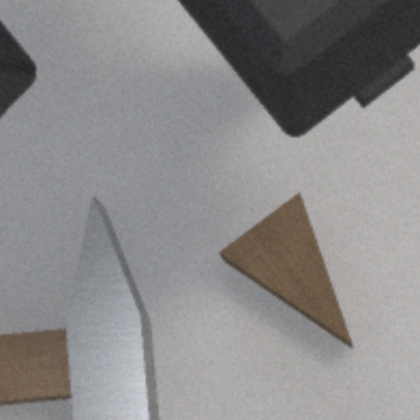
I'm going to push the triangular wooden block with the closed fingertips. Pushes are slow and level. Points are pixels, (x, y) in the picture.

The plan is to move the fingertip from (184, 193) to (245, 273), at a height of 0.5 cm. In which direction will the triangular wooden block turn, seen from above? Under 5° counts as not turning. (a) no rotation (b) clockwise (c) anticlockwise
c
